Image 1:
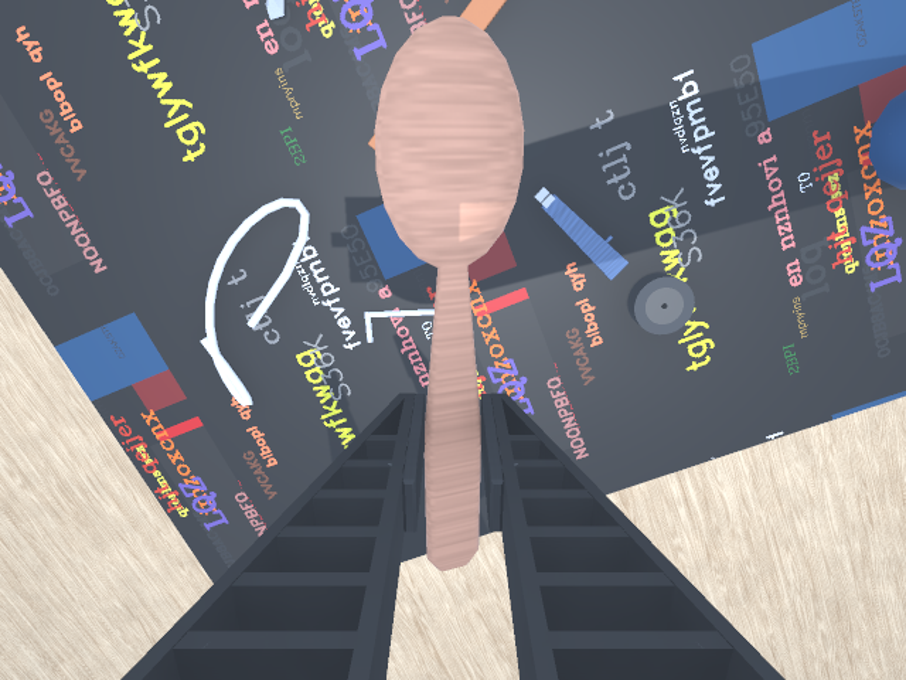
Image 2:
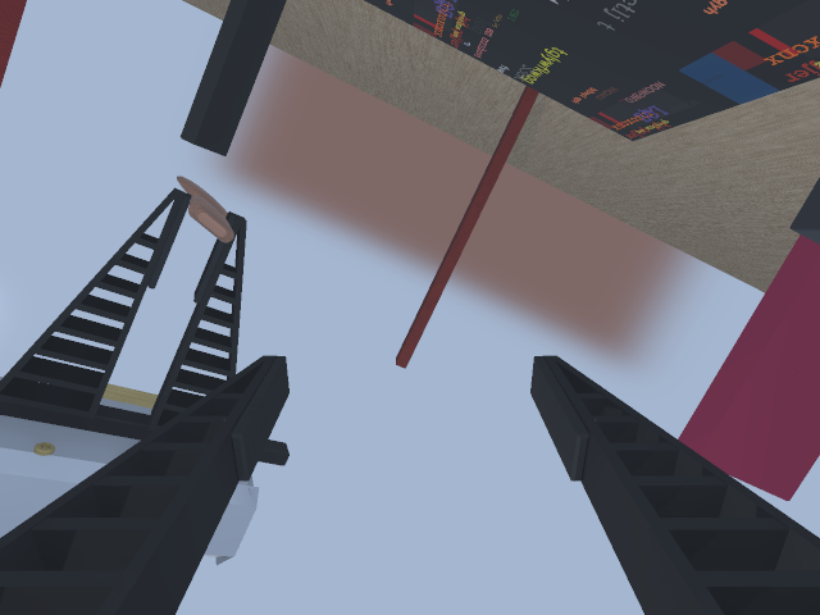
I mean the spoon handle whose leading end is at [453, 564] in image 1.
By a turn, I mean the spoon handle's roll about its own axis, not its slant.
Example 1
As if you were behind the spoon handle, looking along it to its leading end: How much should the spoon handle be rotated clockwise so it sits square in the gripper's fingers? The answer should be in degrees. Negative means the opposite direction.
+19
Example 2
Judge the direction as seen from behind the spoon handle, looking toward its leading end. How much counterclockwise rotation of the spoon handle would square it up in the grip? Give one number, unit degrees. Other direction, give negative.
-19
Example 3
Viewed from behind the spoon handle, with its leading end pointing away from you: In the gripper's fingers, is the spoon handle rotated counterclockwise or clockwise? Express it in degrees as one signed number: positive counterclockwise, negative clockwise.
+19
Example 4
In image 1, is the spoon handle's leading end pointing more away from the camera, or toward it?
Away
